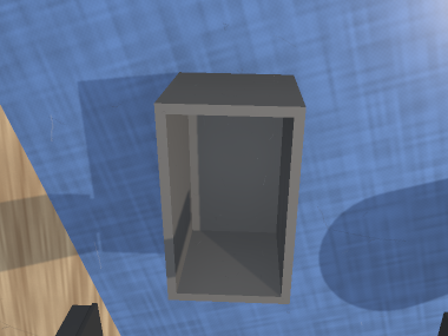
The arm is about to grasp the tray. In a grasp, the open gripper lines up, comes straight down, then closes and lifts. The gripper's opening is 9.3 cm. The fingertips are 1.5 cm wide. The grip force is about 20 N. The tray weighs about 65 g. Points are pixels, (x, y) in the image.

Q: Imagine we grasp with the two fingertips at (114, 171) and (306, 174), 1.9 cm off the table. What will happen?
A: It's held firmly, and lifts cleanly.
